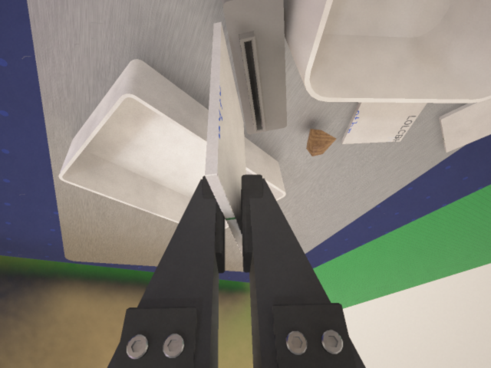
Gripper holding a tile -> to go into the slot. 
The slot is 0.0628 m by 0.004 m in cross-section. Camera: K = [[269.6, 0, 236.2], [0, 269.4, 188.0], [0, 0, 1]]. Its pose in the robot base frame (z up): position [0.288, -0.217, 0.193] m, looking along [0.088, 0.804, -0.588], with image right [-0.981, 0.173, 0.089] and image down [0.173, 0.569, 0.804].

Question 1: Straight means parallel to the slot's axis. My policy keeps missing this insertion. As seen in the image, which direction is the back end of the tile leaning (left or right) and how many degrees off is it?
Left, 4 degrees
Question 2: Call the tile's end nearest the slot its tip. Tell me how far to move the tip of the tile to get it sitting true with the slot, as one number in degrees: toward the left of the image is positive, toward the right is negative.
4°
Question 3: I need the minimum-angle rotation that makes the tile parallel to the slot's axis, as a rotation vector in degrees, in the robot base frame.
[0, -4, 0]
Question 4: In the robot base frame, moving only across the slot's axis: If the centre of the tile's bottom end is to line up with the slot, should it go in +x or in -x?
-x
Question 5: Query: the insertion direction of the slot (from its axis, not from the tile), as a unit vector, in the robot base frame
[0.00, 0.00, -1.00]
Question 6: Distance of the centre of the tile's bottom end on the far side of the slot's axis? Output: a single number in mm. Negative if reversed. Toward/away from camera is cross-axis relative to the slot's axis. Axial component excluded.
-15
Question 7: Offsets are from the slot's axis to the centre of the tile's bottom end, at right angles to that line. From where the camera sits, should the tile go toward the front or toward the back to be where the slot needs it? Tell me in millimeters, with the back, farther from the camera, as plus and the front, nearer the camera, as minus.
+15 mm
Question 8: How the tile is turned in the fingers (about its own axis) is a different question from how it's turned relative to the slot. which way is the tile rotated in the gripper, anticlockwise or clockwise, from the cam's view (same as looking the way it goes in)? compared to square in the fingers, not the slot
anticlockwise
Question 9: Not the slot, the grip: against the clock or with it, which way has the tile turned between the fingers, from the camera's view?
against
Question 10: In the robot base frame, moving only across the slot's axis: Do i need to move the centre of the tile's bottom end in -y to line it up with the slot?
no
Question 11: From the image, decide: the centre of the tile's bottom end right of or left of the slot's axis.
left
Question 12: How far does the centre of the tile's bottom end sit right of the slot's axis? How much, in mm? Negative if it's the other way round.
-13
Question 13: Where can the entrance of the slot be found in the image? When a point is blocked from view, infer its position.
(254, 92)
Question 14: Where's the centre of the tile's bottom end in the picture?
(231, 80)
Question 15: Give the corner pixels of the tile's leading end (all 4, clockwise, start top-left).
(213, 23), (221, 21), (243, 122), (238, 123)
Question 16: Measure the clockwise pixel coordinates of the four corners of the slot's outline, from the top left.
(244, 42), (251, 41), (262, 129), (257, 131)
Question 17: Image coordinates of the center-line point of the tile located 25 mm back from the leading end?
(231, 109)
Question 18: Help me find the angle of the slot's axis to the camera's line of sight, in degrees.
35
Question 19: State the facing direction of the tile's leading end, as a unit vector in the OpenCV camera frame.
[-0.02, -0.82, 0.58]
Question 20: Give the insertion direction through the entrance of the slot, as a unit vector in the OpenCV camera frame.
[-0.09, -0.80, 0.59]
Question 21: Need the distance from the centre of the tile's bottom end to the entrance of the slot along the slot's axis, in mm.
5
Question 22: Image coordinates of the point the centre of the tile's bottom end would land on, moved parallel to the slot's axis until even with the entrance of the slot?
(230, 75)
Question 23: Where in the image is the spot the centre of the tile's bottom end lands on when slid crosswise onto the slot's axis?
(256, 98)
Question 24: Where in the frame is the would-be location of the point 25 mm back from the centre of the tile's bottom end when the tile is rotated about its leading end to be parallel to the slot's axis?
(234, 108)
